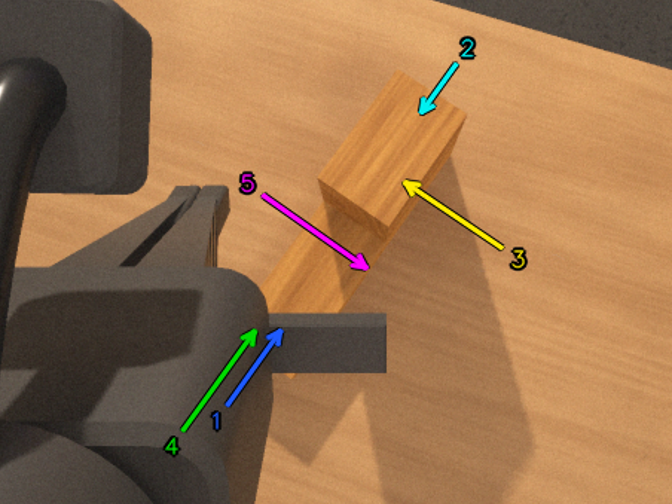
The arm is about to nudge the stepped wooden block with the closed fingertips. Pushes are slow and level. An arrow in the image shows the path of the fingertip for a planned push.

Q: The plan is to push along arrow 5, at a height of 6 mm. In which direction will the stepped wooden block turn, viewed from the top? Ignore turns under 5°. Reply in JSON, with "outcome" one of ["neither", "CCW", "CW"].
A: {"outcome": "CCW"}

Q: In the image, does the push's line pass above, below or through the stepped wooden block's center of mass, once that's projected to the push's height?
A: Below it
